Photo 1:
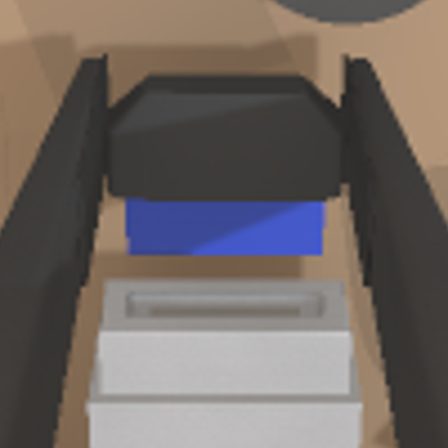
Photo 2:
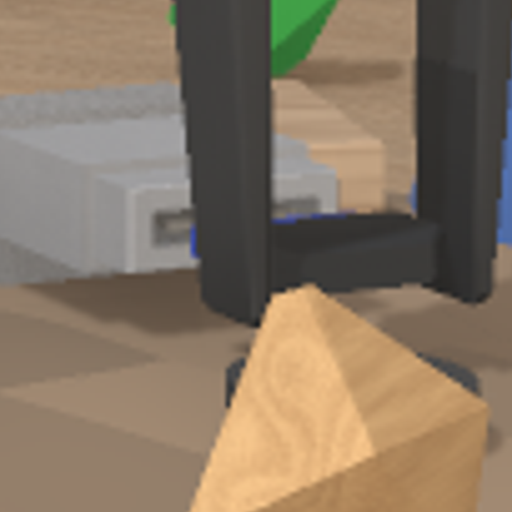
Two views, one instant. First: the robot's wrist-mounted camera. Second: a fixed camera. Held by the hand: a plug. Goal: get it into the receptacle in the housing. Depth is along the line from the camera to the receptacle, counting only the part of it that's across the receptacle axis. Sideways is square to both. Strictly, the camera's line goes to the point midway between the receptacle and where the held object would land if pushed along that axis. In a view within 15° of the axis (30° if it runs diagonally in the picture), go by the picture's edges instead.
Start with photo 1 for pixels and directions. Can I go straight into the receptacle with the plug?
Yes. It's lined up and straight, so slide it straight in.
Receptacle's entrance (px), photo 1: (224, 304)
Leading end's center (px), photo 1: (224, 246)
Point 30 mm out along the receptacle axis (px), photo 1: (224, 142)
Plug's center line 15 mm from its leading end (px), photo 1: (225, 163)
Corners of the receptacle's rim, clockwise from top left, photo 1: (130, 294), (319, 294), (322, 315), (127, 315)
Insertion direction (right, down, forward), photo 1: [0.00, 0.90, 0.43]
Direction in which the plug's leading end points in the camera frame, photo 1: [-0.01, 0.91, 0.42]
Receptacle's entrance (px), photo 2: (235, 221)
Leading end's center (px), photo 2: (272, 233)
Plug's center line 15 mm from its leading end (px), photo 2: (322, 252)
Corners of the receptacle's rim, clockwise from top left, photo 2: (152, 212), (316, 196), (317, 229), (153, 246)
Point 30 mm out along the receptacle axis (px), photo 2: (334, 257)
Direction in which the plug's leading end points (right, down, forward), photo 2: [-0.35, -0.03, 0.94]
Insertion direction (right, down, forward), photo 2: [-0.36, -0.02, 0.93]
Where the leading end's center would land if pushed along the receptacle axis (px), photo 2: (235, 219)
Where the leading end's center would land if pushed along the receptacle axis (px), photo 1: (224, 305)
